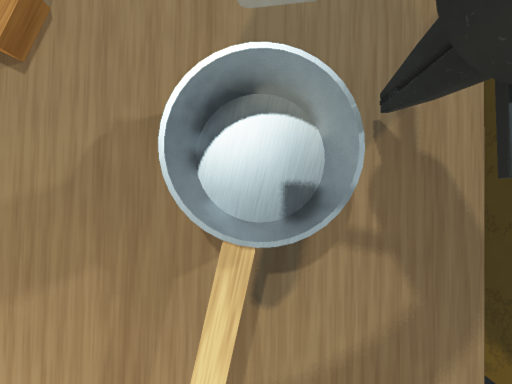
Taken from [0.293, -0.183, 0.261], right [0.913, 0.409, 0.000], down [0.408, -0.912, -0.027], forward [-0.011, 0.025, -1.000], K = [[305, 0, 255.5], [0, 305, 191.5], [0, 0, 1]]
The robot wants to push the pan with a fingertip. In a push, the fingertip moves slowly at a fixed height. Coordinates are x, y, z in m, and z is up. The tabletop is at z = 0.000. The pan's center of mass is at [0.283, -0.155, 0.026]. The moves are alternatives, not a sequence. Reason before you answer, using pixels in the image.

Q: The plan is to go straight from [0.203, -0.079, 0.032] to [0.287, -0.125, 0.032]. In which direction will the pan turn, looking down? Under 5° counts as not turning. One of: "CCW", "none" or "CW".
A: Center of mass: [258, 161]
Path: [203, 28] to [279, 126]
Looking along the push, its line passes 0.028 m left of the center of mass.
Pushing on the left turns it clockwise.
Answer: CW

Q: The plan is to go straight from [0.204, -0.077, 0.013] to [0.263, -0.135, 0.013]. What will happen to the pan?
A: Center of mass: [258, 161]
Path: [210, 38] to [245, 131]
The line of the push goes through the center of mass.
That leaves almost no lever to turn it.
Answer: It slides along with almost no turn.

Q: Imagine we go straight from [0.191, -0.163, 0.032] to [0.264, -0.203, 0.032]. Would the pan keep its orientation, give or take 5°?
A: Center of mass: [258, 161]
Path: [143, 121] to [209, 207]
Looking along the push, its line passes 0.051 m right of the center of mass.
Pushing on the right turns it counterclockwise.
Answer: No

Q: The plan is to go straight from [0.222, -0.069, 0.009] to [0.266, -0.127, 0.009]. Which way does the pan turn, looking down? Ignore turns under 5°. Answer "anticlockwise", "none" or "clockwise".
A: Center of mass: [258, 161]
Path: [234, 42] to [253, 125]
Looking along the push, its line passes 0.003 m left of the center of mass.
That leaves almost no lever to turn it.
Answer: none
